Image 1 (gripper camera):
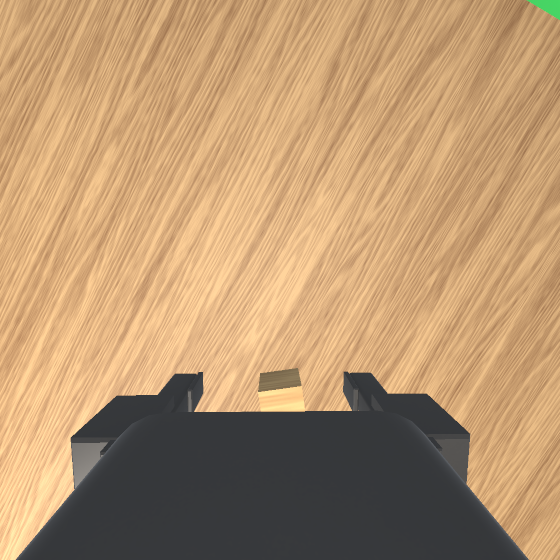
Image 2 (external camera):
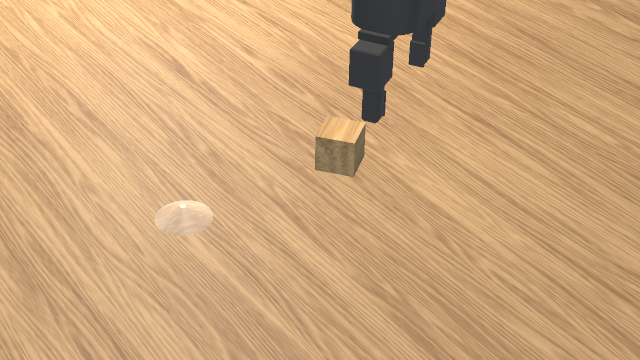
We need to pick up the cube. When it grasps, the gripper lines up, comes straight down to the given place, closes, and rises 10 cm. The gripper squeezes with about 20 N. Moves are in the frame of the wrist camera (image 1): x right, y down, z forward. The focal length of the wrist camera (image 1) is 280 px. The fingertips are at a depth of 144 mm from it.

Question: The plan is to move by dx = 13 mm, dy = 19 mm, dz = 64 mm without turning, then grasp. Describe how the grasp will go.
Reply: It's held firmly, and lifts cleanly.

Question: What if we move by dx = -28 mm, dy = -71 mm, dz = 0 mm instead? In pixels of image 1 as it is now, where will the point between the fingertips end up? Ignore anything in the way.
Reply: (219, 243)

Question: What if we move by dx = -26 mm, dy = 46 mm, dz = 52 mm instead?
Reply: (238, 419)

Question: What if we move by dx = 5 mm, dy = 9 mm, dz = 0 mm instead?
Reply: (282, 398)

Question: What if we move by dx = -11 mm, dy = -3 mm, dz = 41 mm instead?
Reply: (258, 355)
